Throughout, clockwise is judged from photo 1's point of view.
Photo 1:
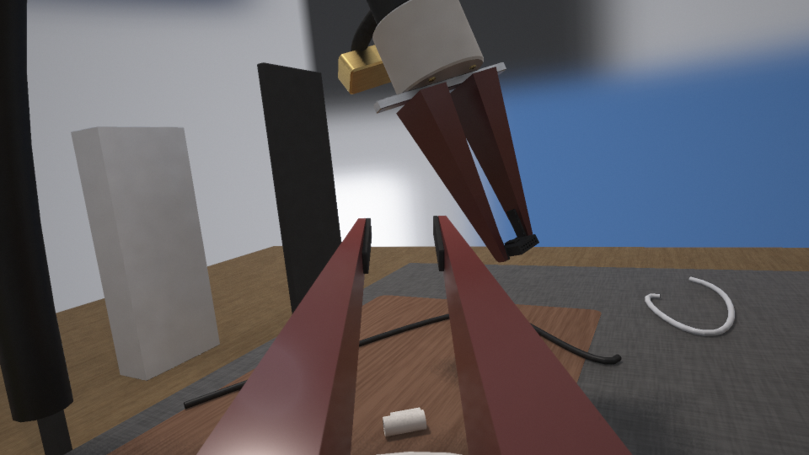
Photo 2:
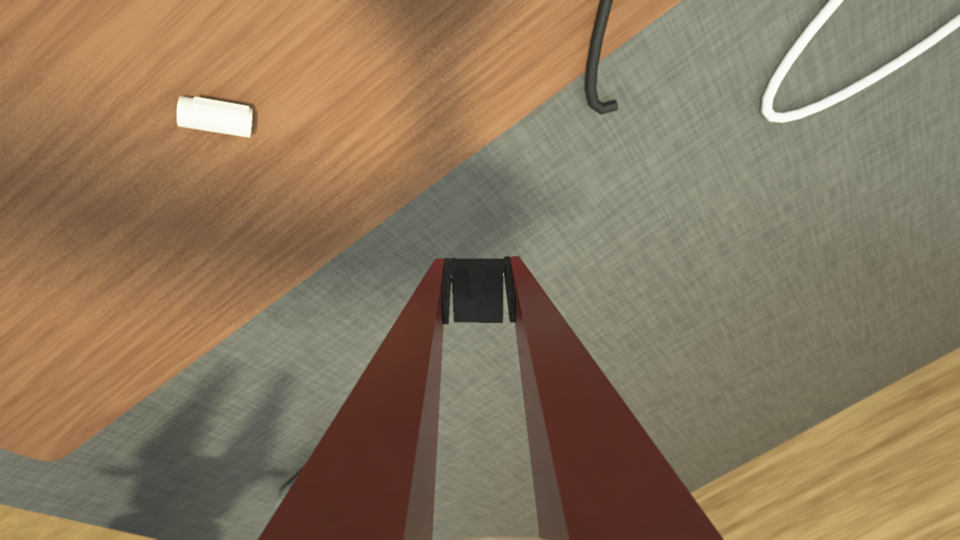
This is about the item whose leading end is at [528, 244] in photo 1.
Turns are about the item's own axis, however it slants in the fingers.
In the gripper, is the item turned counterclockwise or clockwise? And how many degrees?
Counterclockwise, 5°
